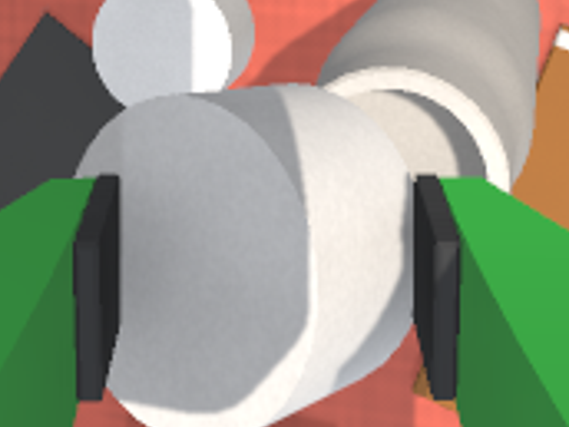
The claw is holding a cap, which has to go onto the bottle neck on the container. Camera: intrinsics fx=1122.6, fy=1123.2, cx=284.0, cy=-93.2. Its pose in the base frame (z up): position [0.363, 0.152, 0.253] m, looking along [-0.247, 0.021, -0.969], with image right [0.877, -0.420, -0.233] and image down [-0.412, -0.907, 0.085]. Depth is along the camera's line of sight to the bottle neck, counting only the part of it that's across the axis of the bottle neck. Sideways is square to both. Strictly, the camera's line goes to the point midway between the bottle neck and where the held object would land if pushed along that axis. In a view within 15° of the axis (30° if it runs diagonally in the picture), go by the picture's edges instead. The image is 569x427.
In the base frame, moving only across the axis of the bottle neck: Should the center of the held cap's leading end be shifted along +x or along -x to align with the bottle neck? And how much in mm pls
+x, 6.9 mm

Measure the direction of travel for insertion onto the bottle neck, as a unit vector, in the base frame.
[0.00, 0.00, -1.00]

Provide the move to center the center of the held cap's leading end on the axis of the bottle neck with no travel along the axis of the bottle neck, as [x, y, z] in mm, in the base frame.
[6.9, -3.5, 0.0]

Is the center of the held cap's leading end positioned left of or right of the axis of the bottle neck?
Left

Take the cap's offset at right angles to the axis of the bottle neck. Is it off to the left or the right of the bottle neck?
left

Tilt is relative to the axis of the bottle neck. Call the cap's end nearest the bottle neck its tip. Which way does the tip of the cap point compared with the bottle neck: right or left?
Right

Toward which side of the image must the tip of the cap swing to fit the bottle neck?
Left

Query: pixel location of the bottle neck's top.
[392, 182]

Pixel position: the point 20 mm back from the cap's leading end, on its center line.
[179, 265]

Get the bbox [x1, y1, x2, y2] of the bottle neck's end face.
[284, 72, 505, 289]

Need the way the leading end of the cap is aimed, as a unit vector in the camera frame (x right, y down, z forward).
[0.59, 0.07, 0.80]

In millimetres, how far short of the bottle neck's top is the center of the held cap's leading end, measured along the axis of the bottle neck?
19.5 mm

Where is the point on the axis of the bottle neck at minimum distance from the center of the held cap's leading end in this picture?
[367, 239]

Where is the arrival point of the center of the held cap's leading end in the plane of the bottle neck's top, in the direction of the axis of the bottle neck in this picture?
[332, 176]

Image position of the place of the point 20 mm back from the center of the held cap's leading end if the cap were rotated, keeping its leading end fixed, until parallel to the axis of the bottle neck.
[251, 309]
